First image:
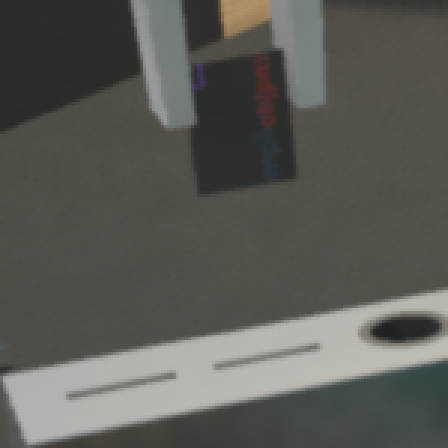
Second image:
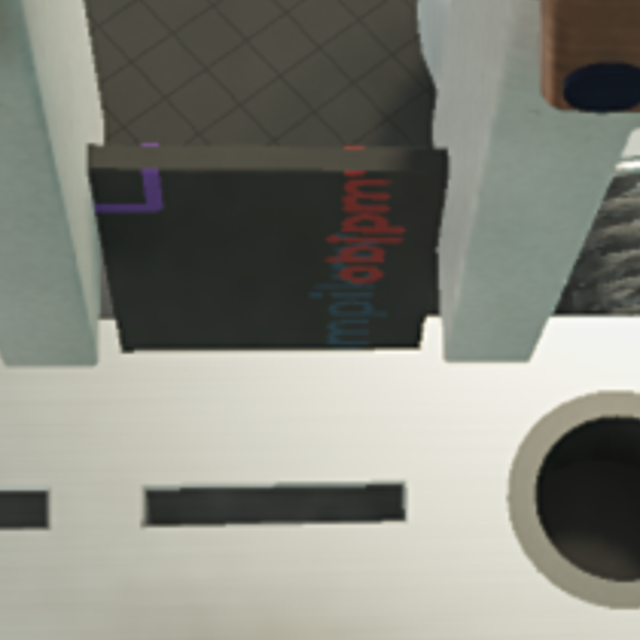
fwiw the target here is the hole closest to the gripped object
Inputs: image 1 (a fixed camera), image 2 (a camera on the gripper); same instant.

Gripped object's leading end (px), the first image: (247, 186)
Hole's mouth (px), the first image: (266, 356)
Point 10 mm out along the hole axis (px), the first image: (262, 318)
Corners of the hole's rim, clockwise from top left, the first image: (212, 364), (316, 343), (320, 349), (216, 370)
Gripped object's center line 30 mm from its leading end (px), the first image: (233, 64)
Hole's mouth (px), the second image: (275, 503)
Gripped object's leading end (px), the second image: (272, 340)
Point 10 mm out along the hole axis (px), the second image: (275, 471)
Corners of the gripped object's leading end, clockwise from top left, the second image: (121, 329), (420, 328), (421, 351), (121, 353)
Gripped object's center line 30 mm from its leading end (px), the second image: (270, 171)
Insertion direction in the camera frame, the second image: [-0.15, 0.35, 0.93]
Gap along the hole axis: 43.5 mm
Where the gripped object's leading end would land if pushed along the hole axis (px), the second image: (274, 505)
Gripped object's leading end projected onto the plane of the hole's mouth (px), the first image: (266, 357)
